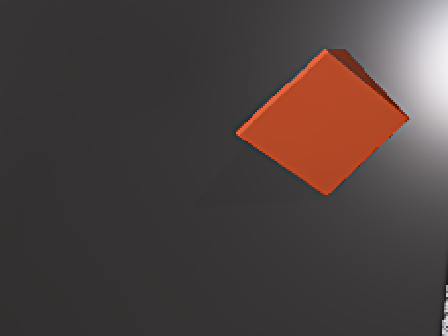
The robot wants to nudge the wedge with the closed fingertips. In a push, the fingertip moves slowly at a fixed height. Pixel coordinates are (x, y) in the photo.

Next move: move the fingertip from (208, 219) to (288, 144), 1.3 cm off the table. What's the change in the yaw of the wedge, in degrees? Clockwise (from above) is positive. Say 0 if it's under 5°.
0
